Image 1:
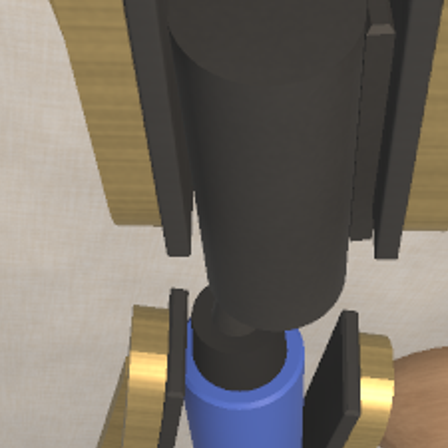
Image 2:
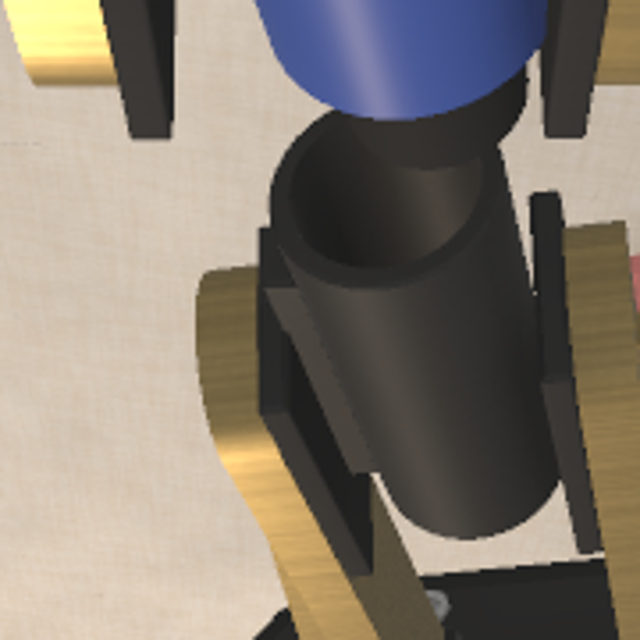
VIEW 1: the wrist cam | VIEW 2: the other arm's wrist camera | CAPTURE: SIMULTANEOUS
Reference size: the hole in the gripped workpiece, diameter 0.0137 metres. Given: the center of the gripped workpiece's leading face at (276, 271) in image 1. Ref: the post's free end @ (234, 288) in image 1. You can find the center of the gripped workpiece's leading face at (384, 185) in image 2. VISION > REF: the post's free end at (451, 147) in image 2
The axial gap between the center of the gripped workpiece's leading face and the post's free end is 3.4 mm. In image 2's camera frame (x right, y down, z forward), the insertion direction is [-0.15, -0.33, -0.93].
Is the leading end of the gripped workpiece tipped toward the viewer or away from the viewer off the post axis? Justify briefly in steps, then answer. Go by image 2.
Leading end at (384, 185)
30 mm back along its center line: (458, 409)
If it were straight, that would be at (453, 398)
The difference has a component of 12.3 px toward the viewer
At about 10.27 px/mm, that's 12.3 / 10.27 = 1.2 mm
Its tail end leans asin(1.2 / 30) = 2° that way, so its leading end points away from the viewer
=> away
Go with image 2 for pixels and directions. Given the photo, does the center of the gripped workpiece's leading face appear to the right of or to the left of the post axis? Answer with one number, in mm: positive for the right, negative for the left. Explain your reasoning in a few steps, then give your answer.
Leading end at (384, 185), post at (451, 147)
Gap along the axis ≈ 3.4 mm
Pushed straight on, it lands at (375, 154)
Its miss has a component of 76.0 px to the left
Scale that way ≈ 14.93 px/mm
Offset = 76.0 / 14.93 = 5.1 mm
=> -5.1
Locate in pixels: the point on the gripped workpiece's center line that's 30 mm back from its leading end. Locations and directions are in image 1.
(269, 78)
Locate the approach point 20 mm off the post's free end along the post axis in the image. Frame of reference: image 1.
(224, 173)
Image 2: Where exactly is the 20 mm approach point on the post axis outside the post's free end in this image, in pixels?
(493, 308)
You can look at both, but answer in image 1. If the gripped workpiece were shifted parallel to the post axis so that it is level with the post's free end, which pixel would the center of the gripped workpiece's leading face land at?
(277, 287)
